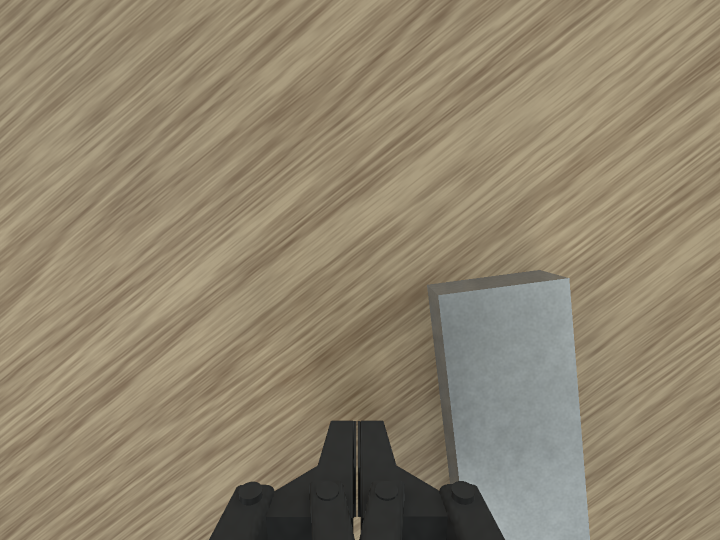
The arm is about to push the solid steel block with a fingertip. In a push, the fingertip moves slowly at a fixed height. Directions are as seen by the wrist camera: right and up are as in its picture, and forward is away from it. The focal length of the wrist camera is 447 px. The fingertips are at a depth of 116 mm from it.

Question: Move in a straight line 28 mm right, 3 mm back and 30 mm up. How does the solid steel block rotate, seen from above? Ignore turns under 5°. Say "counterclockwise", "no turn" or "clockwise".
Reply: clockwise
